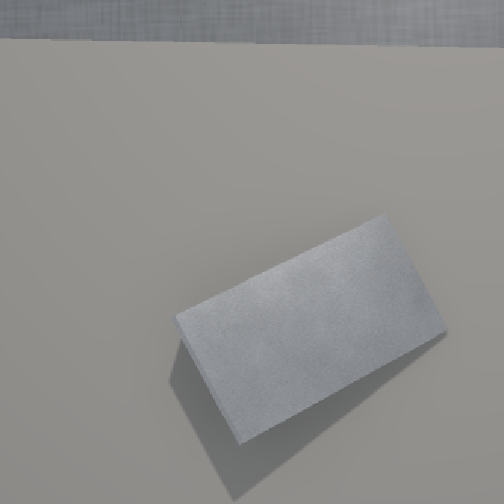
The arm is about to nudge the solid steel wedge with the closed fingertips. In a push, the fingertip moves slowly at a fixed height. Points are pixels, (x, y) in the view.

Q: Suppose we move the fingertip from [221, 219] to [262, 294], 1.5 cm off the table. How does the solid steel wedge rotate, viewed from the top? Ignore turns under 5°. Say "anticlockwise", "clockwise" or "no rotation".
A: no rotation
